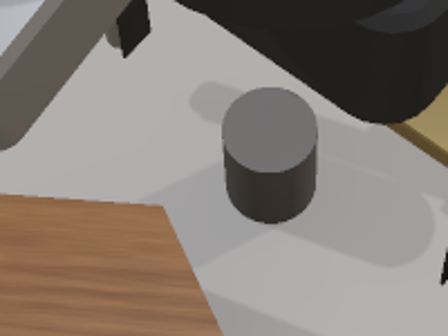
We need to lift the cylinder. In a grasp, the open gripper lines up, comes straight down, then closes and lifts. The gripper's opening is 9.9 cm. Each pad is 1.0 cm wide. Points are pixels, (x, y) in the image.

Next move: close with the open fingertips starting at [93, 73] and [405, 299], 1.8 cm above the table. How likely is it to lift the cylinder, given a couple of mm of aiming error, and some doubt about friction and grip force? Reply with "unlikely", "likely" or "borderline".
borderline
